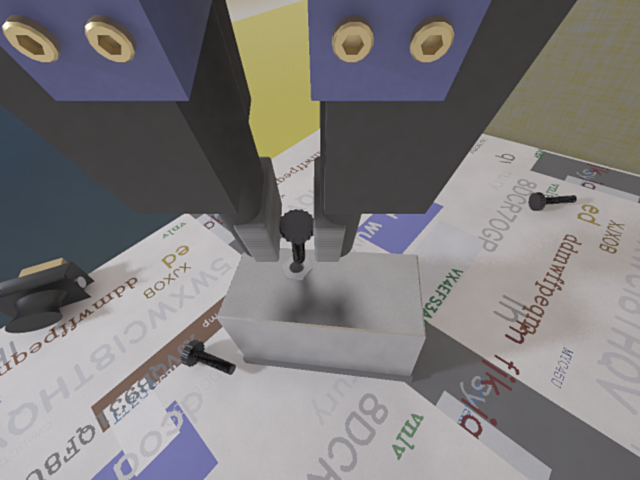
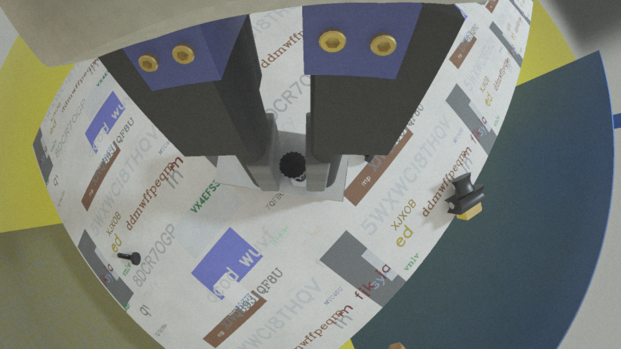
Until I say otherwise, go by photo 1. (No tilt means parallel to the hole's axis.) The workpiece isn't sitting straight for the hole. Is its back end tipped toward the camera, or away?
Toward
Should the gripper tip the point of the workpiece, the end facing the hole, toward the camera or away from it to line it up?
Toward the camera
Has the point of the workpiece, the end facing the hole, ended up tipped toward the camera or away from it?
Away from it
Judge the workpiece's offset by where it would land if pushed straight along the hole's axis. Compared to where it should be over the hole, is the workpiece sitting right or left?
right
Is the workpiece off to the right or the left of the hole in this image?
The right
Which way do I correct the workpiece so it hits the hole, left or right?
left
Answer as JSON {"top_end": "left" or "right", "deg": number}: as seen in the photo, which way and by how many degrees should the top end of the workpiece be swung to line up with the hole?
{"top_end": "left", "deg": 4}
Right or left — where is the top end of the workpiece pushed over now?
It is pushed over to the right.
